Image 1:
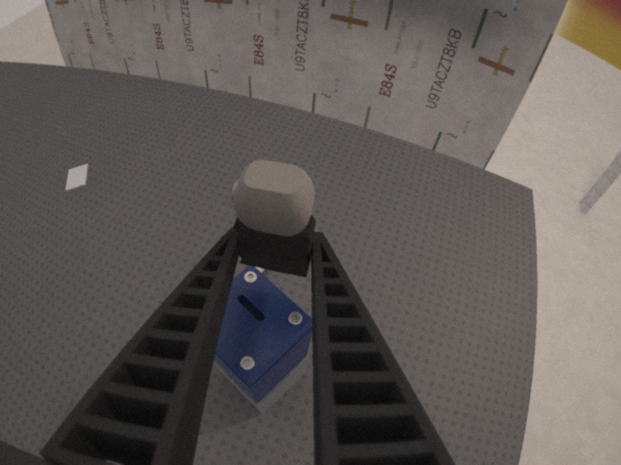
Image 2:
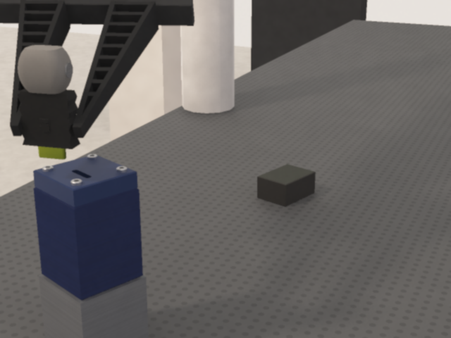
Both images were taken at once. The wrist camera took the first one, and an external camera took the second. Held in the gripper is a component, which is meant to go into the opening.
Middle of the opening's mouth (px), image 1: [250, 307]
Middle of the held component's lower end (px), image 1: [275, 268]
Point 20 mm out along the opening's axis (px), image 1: [246, 287]
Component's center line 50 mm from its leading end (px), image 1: [273, 185]
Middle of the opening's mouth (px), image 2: [81, 173]
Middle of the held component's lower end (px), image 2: [52, 157]
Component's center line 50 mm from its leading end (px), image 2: [44, 55]
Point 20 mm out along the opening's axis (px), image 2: [78, 136]
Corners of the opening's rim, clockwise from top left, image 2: [70, 171], [76, 169], [92, 176], [86, 178]
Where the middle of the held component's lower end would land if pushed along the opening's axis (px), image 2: [54, 182]
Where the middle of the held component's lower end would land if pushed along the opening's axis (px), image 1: [276, 282]

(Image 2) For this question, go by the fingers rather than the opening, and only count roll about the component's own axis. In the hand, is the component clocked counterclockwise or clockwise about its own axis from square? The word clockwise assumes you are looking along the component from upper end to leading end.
Clockwise

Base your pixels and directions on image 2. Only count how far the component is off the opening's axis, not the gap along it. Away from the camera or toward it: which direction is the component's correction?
Away from the camera.

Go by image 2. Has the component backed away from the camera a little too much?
No

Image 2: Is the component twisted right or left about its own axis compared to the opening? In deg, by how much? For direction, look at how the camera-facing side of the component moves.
Right, 32°

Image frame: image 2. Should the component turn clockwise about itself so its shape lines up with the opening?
Yes

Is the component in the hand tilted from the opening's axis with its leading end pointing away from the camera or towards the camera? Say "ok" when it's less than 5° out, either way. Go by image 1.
ok
